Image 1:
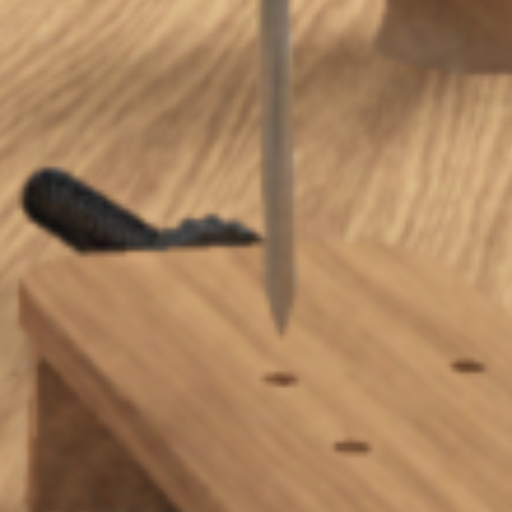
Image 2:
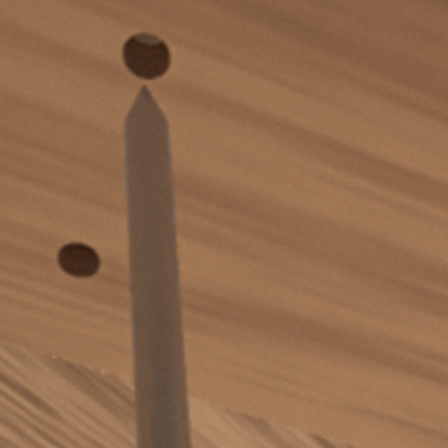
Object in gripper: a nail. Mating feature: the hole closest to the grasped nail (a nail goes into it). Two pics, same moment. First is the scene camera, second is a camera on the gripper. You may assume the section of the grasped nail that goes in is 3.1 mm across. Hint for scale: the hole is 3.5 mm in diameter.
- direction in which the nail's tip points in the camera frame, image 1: [0.03, 0.98, 0.18]
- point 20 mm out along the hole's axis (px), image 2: (136,237)
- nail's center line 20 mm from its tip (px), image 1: (277,129)

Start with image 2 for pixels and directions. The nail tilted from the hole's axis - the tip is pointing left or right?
left
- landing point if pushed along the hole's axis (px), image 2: (146,54)

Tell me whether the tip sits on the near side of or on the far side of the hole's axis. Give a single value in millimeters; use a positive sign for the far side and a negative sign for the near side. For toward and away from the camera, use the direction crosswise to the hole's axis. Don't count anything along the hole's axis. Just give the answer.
-0.1
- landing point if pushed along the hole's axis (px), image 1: (279,379)
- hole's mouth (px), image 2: (146,56)

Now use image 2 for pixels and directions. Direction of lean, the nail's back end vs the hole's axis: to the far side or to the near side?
near side

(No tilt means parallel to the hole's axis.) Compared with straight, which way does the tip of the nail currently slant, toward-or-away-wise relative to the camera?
Away from the camera
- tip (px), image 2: (144,88)
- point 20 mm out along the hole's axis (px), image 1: (289,174)
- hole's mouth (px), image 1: (280,379)
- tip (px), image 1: (281,337)
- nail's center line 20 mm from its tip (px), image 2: (154,270)

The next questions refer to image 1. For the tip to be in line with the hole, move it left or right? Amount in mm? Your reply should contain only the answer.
0.1 mm right
